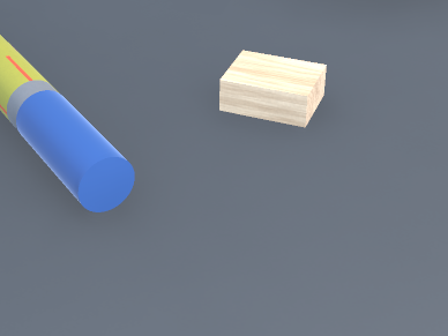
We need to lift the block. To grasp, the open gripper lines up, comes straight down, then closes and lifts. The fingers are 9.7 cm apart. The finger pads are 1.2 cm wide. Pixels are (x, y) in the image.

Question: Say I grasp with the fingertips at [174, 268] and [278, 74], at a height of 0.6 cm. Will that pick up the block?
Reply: No
